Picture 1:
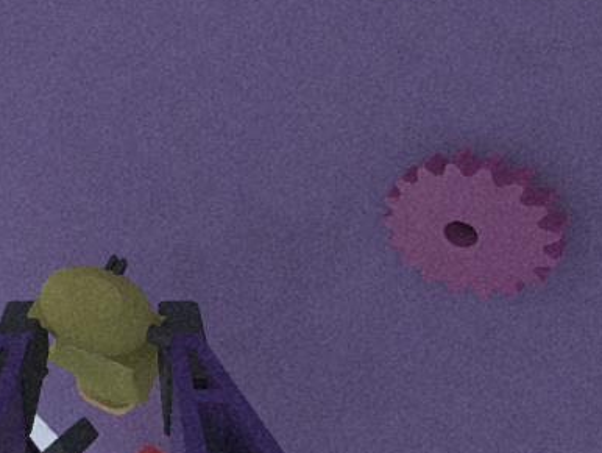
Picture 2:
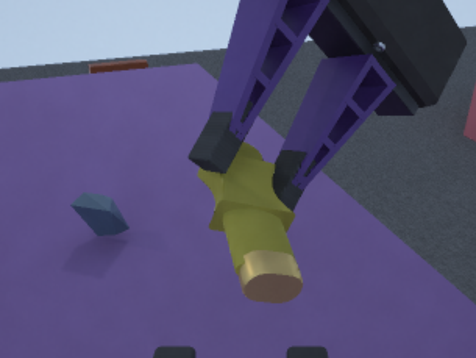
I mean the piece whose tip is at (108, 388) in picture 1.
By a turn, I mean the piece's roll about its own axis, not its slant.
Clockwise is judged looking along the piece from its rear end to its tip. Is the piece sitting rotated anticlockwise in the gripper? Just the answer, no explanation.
no
